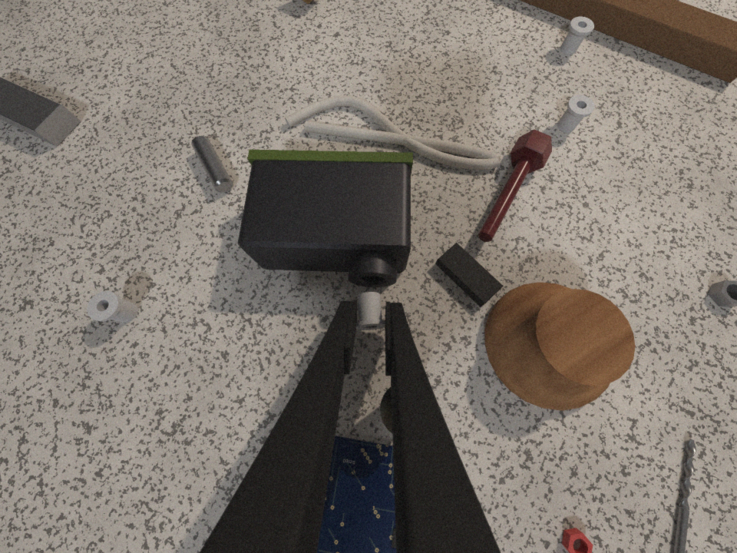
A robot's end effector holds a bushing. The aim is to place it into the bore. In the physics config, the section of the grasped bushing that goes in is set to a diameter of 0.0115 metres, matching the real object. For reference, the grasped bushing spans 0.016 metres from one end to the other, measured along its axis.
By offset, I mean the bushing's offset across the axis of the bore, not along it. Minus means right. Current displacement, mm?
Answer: 1.5 mm
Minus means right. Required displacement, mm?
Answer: -1.5 mm
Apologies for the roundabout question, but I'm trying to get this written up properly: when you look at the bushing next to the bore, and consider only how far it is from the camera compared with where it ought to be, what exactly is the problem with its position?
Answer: It's too far from the camera
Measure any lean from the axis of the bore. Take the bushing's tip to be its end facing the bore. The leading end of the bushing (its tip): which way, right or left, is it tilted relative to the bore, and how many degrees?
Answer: Left, 7°
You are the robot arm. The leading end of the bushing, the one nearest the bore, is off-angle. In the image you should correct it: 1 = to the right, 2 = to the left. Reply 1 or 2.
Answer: 1
